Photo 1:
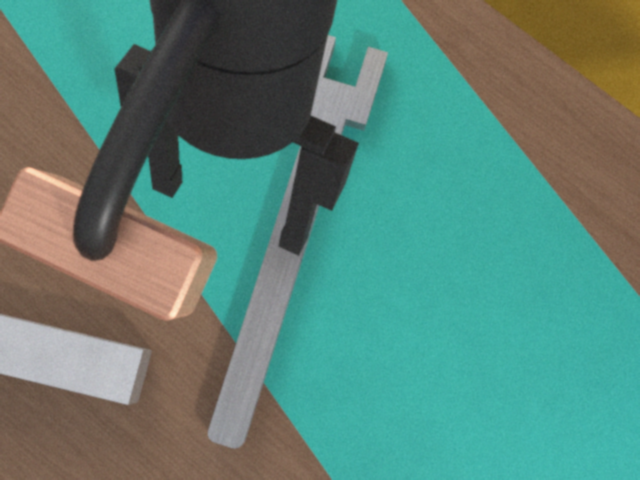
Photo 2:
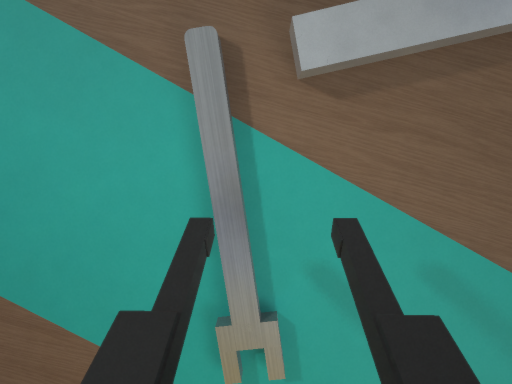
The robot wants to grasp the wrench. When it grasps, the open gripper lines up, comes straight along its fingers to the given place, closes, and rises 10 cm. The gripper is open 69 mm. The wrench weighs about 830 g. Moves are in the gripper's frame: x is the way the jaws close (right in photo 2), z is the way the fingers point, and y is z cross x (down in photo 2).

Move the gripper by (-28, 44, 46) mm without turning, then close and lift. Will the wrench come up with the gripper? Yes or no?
Yes

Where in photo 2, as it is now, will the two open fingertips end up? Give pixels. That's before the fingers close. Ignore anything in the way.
(194, 237) and (279, 237)
